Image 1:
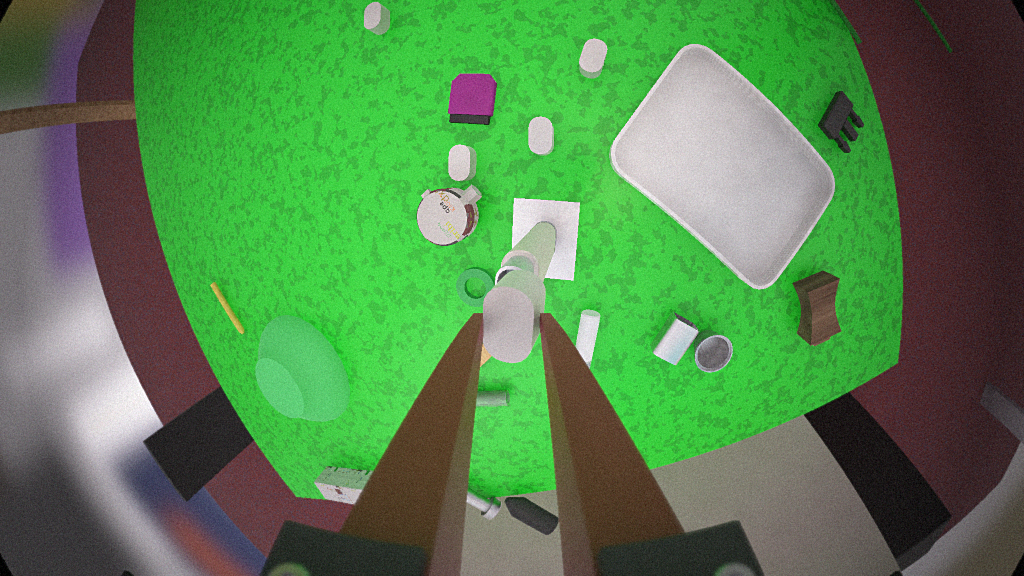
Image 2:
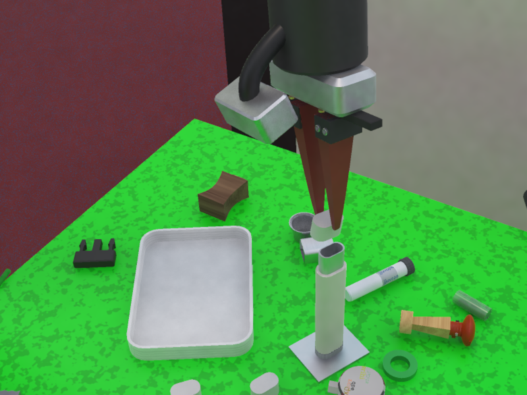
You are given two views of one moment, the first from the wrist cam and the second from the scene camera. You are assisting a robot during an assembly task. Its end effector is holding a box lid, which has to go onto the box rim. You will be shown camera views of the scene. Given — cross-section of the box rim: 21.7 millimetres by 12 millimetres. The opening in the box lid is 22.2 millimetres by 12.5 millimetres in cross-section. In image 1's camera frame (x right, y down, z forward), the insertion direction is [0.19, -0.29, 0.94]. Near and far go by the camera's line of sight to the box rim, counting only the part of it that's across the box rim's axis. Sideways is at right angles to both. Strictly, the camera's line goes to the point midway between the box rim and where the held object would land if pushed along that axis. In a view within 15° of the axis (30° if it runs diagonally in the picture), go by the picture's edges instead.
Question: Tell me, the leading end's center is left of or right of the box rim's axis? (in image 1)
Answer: right
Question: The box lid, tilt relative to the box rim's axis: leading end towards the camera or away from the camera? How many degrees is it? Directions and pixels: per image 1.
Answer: 6.5 degrees towards
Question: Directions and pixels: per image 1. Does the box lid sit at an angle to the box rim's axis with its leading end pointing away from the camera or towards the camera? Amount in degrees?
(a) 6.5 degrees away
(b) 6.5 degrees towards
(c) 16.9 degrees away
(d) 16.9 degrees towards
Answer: b
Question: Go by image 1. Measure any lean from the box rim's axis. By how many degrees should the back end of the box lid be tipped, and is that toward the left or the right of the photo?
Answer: 3.9°, toward the right.
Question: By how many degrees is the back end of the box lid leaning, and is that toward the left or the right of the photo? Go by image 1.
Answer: 3.9°, toward the left.
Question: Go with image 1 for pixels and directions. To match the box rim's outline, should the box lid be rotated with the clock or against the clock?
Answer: against
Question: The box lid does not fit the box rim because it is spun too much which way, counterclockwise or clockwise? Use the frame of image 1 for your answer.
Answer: clockwise
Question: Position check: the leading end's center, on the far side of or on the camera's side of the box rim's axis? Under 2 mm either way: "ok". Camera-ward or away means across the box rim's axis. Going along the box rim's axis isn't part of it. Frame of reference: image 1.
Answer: camera's side
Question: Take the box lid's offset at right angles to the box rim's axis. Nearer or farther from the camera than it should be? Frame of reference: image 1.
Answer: nearer
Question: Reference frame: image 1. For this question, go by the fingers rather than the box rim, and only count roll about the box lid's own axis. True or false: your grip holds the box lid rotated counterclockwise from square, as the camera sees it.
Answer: False
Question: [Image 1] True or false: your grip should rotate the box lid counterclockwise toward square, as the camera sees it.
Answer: True
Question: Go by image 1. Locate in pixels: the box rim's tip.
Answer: [510, 294]
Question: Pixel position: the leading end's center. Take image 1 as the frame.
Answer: [521, 305]
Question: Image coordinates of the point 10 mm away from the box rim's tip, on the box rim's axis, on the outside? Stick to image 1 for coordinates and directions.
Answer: [505, 303]
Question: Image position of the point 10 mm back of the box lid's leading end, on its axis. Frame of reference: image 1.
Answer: [512, 318]
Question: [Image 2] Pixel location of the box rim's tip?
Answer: [331, 249]
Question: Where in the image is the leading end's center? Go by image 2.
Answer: [325, 232]
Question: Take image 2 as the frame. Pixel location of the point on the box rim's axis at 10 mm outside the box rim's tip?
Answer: [331, 240]
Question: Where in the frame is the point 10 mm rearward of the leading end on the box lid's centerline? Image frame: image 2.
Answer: [327, 223]
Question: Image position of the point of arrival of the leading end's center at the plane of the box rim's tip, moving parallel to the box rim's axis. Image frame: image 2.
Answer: [325, 246]
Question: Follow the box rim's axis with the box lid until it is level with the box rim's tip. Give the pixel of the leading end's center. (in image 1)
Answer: [528, 292]
